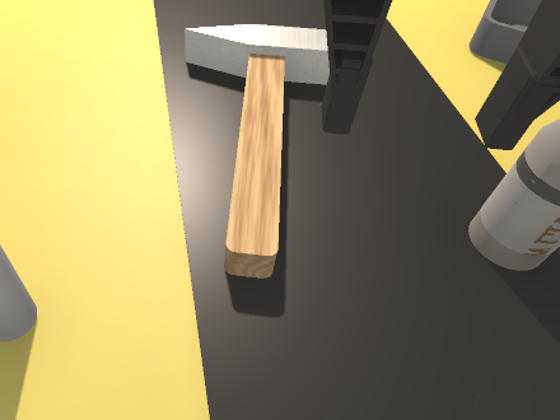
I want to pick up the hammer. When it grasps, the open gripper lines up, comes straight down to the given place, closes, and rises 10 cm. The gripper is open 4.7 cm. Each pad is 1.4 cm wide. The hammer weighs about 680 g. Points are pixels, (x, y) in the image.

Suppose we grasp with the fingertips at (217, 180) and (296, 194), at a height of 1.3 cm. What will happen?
It swings in the fingers, since they grip too far from its center of mass.
